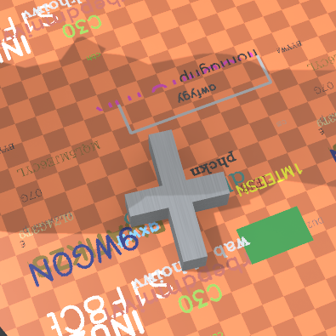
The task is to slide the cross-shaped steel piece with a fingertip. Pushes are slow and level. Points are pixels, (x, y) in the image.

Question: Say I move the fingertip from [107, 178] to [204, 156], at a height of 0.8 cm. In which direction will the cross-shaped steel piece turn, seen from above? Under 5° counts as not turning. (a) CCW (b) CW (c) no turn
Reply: b
